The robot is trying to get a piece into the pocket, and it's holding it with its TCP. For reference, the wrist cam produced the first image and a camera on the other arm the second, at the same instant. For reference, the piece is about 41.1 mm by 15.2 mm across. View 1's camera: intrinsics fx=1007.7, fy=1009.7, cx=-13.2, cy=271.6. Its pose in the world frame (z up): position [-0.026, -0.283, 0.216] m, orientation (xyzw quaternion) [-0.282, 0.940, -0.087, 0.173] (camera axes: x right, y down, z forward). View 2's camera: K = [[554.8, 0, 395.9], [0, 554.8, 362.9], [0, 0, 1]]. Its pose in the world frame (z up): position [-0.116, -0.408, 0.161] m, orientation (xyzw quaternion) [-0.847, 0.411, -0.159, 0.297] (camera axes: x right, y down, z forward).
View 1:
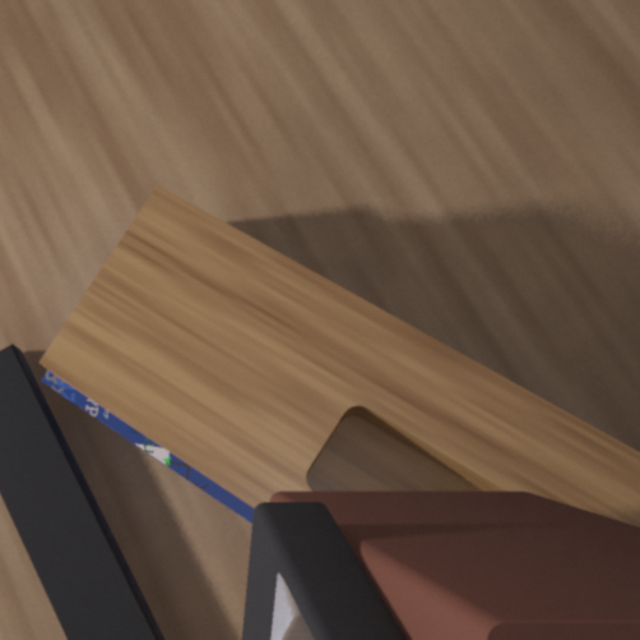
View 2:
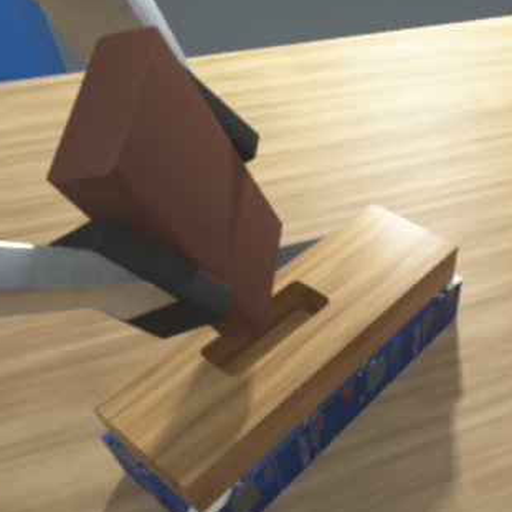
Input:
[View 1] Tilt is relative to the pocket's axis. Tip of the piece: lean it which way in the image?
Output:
Right

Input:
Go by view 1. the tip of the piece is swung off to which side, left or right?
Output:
left

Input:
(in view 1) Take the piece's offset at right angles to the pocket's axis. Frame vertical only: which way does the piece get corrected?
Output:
Toward the top

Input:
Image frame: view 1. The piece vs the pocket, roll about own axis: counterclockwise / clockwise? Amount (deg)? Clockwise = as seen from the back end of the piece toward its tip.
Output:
counterclockwise, 34 deg

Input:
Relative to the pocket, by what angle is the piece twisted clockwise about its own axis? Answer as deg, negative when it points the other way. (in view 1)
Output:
-34

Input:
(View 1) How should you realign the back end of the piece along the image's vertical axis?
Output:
Tilt it up
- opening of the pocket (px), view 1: [445, 514]
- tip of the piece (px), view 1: [403, 540]
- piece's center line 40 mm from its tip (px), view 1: [547, 616]
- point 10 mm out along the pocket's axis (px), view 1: [454, 512]
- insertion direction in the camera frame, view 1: [0.28, 0.26, 0.93]
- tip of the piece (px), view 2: [252, 277]
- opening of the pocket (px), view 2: [267, 325]
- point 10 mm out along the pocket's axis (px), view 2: [262, 302]
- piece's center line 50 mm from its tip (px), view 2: [156, 161]
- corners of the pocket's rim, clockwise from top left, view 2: [196, 352], [295, 278], [333, 300], [234, 380]
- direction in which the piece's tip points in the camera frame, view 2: [0.21, 0.40, 0.89]
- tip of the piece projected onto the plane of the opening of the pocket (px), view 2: [259, 306]
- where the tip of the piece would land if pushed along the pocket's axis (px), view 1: [394, 542]

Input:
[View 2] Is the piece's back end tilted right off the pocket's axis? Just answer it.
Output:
no

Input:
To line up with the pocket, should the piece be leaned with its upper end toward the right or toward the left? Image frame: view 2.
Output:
Its upper end should be leaned toward the right.
